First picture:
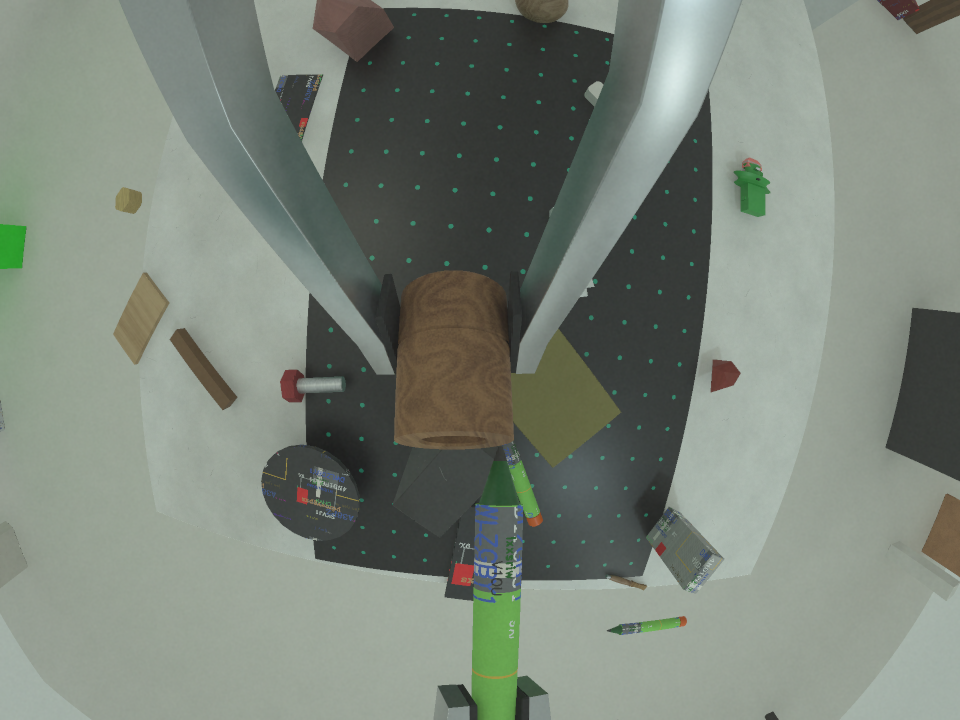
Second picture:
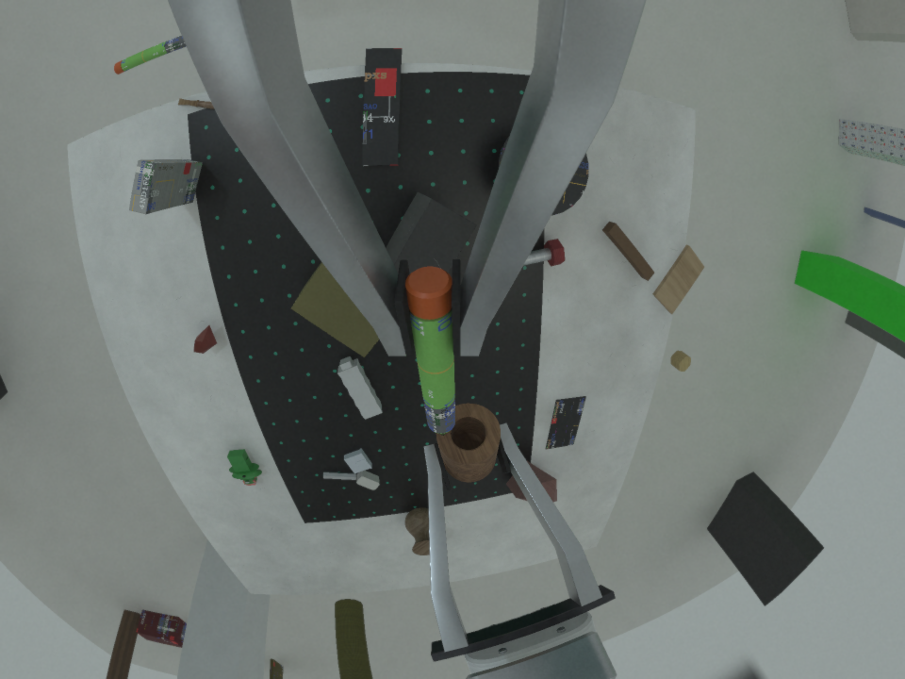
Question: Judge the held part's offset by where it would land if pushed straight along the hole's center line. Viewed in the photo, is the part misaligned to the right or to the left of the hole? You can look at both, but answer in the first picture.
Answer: Right
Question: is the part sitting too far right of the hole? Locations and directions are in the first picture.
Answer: yes
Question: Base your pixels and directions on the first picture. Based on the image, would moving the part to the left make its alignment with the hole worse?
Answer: No
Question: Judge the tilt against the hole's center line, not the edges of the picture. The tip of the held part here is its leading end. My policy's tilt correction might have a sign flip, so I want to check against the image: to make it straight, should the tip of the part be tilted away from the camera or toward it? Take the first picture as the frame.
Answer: The tip should be tilted away from the camera.
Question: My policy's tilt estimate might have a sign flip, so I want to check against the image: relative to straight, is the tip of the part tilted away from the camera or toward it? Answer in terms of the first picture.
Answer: The tip is tilted toward the camera.
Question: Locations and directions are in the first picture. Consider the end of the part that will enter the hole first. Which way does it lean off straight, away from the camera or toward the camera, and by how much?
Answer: Toward the camera, 4°
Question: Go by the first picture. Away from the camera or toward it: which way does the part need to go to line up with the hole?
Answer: toward
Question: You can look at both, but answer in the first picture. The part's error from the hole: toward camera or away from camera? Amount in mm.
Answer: Away from camera, 2.0 mm.
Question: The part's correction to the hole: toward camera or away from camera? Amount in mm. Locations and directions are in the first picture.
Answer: Toward camera, 2.0 mm.
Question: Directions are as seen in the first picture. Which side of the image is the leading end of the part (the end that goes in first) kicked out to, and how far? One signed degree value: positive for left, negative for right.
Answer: -3°
